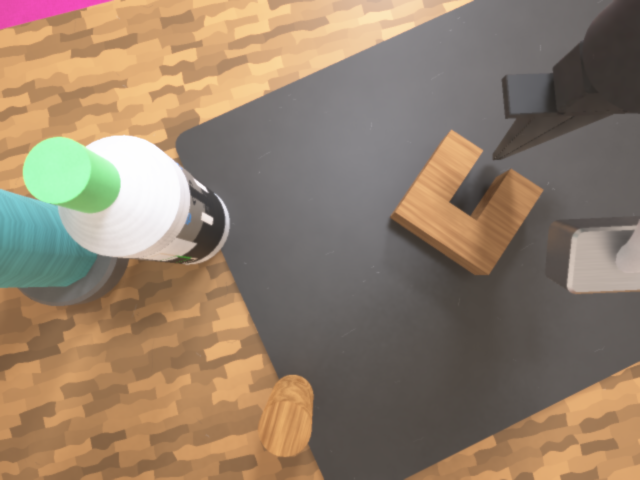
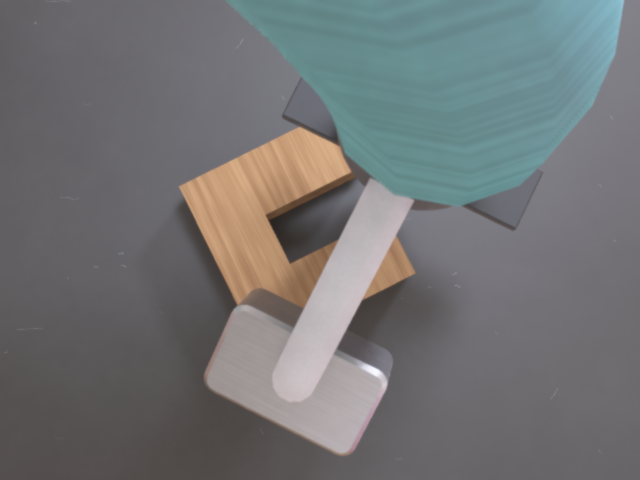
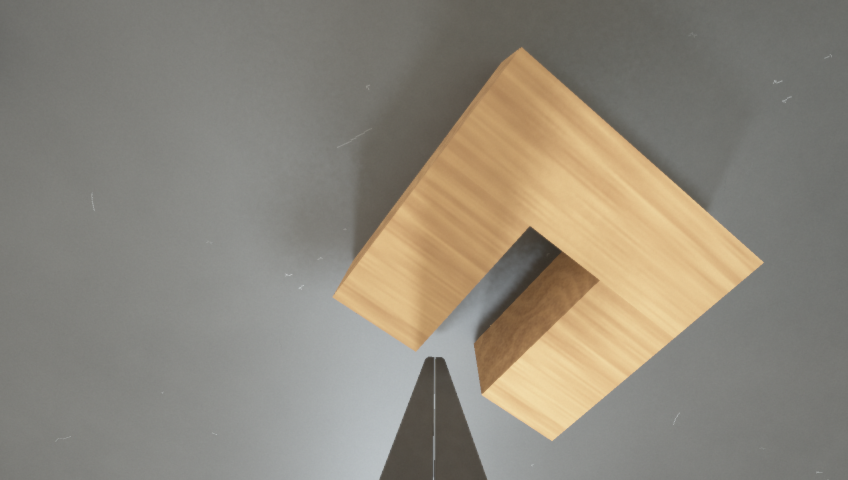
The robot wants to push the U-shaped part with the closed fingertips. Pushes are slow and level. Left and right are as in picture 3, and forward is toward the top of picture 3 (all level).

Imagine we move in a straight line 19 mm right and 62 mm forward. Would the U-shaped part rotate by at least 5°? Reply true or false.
true
